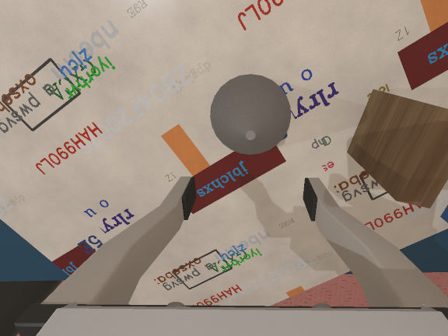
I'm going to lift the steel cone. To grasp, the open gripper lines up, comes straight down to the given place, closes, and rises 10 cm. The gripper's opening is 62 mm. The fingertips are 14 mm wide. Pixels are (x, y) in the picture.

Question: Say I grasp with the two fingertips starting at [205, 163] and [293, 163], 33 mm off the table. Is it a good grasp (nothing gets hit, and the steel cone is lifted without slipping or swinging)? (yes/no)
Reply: no
